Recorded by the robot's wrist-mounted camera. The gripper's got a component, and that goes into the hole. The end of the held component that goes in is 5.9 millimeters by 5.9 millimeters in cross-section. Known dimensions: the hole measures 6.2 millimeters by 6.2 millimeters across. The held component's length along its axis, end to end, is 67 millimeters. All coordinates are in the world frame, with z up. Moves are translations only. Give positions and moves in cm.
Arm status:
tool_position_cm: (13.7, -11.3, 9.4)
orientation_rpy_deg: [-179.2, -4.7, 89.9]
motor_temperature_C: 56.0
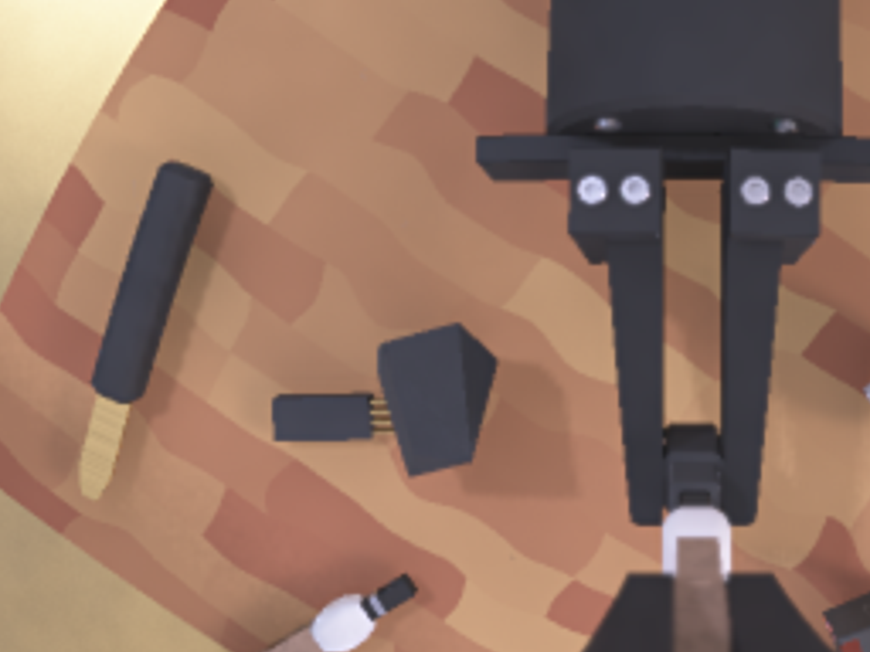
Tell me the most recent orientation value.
[-179.2, -4.7, 89.9]
